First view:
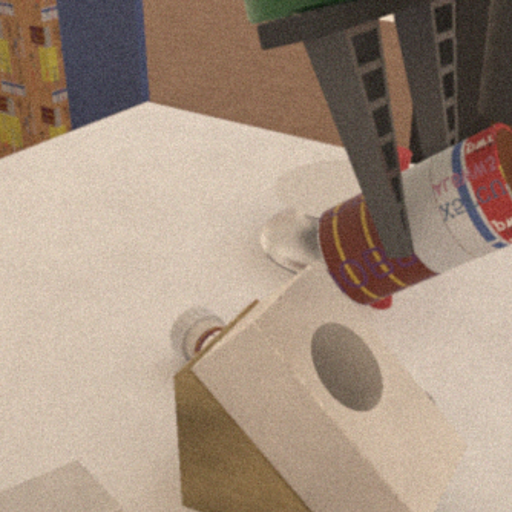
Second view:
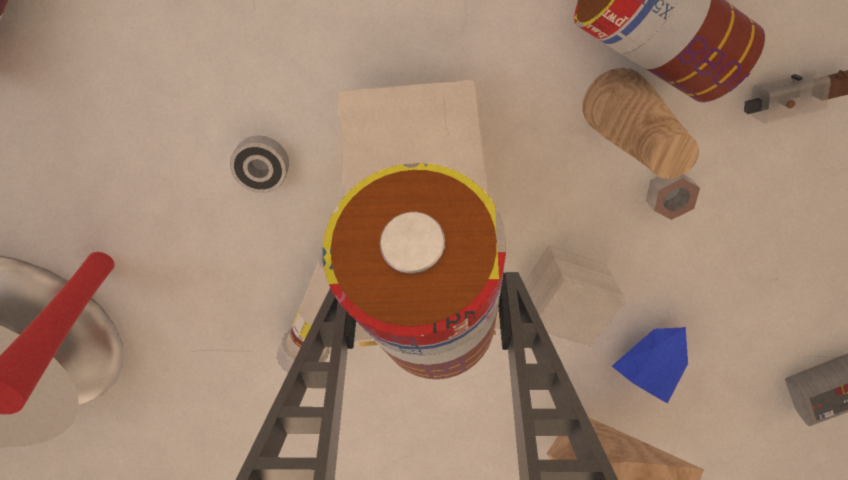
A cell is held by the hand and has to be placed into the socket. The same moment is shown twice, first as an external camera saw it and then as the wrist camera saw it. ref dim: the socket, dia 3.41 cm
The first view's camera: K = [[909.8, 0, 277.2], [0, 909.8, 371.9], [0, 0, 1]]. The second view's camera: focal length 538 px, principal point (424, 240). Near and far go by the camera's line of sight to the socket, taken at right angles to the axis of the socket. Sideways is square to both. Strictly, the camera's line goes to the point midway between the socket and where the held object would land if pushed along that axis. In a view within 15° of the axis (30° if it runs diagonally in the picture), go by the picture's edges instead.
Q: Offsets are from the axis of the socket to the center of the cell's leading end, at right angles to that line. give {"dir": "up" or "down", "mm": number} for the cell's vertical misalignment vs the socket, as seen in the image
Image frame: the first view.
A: {"dir": "up", "mm": 30.2}
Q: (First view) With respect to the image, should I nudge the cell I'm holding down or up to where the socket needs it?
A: down
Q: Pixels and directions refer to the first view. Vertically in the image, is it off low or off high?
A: High
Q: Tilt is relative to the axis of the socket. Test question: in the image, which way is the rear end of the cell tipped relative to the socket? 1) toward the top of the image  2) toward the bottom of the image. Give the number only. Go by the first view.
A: 2
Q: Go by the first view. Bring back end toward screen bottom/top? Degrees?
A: Toward screen top, 9.7°
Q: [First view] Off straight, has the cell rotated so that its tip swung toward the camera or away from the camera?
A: Toward the camera
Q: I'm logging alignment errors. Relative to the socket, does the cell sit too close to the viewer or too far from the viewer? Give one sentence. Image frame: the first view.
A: It sits too close to the viewer.
